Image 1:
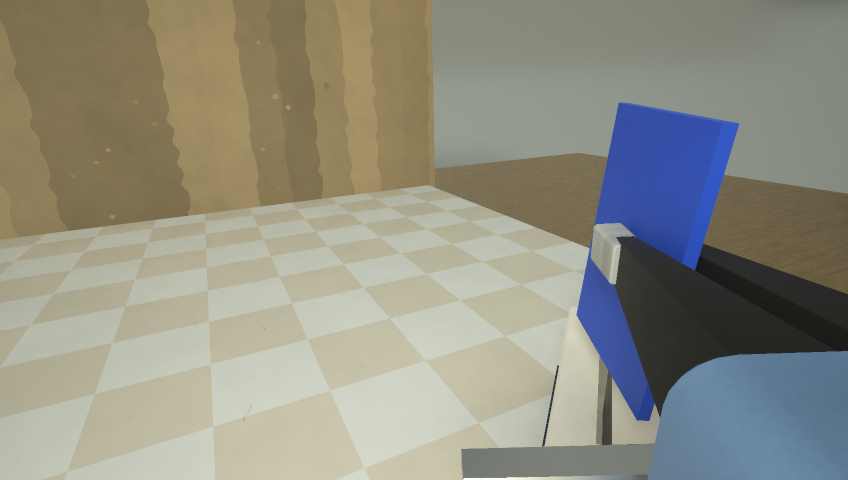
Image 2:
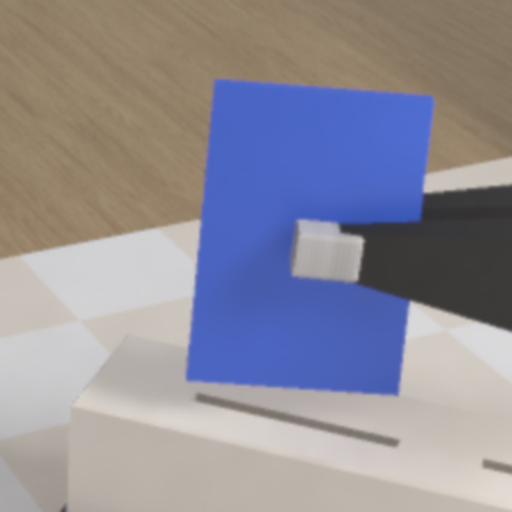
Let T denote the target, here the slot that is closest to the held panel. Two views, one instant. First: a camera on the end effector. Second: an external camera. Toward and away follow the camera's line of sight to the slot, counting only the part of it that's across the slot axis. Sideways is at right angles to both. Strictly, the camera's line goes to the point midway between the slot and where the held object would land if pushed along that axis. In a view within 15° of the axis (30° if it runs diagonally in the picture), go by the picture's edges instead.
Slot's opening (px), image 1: (604, 386)
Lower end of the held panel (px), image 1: (606, 359)
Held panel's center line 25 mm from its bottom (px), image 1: (621, 296)
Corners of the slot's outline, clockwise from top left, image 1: (599, 342), (611, 344), (612, 447), (595, 443)
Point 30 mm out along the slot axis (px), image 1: (614, 311)
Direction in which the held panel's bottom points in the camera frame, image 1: [-0.04, 0.93, 0.37]
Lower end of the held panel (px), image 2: (292, 385)
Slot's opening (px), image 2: (294, 419)
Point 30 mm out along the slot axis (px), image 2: (301, 320)
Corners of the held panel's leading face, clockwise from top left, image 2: (185, 375), (397, 390), (398, 396), (185, 381)
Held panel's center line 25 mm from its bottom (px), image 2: (301, 300)
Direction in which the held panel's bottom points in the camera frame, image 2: [-0.09, 0.98, 0.20]
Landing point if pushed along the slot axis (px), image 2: (289, 420)
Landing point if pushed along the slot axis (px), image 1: (603, 384)

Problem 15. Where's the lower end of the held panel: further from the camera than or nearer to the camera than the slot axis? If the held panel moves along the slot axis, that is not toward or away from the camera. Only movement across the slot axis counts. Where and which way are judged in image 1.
Further

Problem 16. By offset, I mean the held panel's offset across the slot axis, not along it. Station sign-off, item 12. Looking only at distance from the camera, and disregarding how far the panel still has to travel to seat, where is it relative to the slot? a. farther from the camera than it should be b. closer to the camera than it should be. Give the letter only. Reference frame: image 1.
a

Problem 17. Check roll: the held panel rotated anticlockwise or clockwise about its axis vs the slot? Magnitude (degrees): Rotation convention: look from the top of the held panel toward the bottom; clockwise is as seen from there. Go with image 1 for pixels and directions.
21 degrees anticlockwise

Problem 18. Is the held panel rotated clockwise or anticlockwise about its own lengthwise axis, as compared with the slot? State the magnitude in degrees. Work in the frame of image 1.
21 degrees anticlockwise

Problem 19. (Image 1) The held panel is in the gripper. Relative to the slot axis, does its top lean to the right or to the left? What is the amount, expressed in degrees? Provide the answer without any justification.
5 degrees right

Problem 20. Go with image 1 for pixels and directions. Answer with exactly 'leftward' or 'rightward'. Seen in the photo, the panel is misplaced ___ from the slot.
leftward

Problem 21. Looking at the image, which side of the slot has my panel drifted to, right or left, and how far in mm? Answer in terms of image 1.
Left, 1 mm

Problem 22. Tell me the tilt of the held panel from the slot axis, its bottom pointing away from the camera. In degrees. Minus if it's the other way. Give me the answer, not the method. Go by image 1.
+1

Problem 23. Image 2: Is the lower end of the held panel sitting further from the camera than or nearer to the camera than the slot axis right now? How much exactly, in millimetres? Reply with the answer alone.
0 mm
